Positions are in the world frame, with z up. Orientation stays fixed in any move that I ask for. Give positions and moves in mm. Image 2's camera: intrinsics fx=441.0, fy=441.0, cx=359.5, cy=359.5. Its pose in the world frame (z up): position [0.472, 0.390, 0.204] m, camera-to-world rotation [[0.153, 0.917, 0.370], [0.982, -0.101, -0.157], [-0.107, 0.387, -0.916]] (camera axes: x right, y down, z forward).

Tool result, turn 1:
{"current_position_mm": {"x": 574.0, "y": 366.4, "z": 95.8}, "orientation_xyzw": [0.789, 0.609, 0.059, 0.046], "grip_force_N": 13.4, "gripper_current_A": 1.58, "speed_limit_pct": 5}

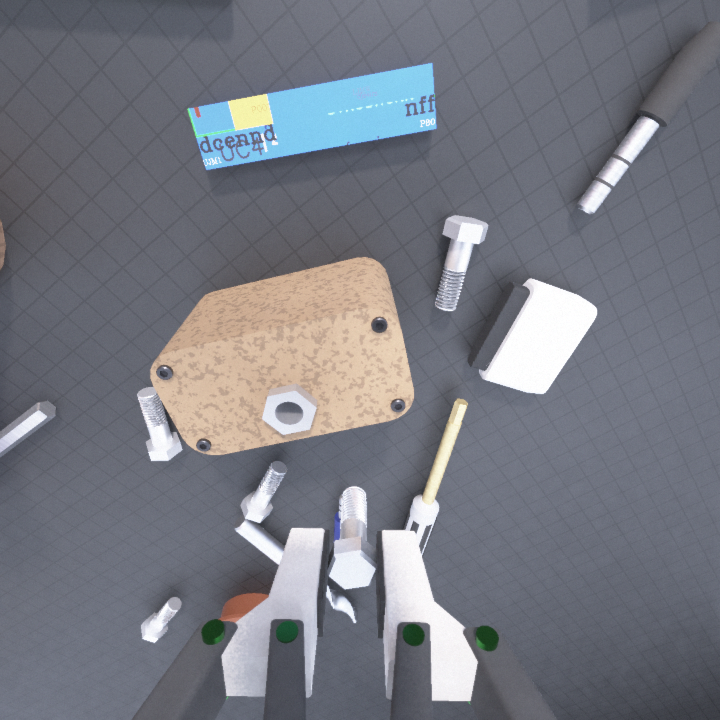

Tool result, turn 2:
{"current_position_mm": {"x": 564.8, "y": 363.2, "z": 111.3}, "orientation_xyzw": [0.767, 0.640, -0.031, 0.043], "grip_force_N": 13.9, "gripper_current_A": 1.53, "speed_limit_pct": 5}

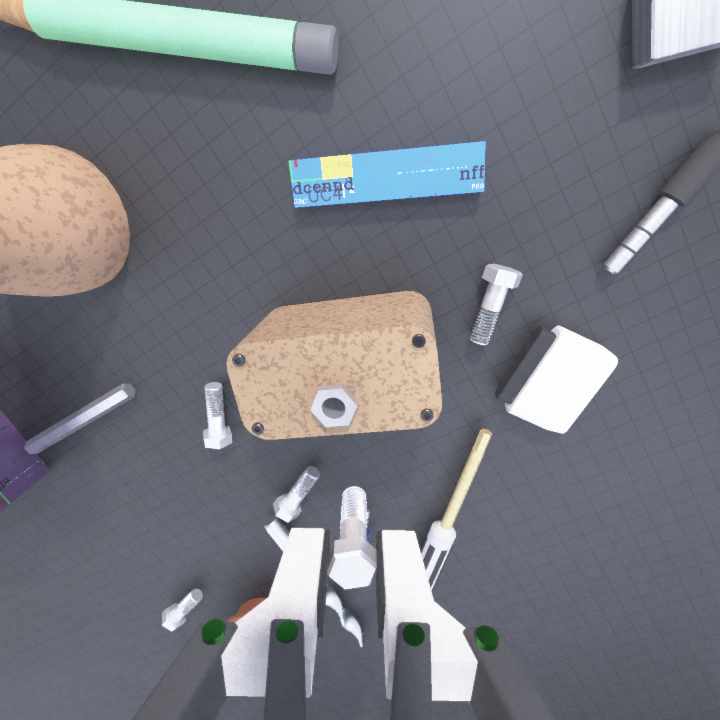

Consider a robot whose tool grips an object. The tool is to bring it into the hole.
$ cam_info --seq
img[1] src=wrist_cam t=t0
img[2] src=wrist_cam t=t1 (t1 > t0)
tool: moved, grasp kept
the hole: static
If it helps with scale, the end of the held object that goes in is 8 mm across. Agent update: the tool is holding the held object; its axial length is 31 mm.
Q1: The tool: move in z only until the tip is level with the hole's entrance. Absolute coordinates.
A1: {"x": 564.8, "y": 363.2, "z": 95.3}
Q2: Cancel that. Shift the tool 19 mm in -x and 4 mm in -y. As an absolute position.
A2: {"x": 545.8, "y": 359.2, "z": 111.3}
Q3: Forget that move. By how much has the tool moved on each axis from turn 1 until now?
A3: {"x": -9.2, "y": -3.2, "z": 15.5}
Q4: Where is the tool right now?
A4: {"x": 564.8, "y": 363.2, "z": 111.3}
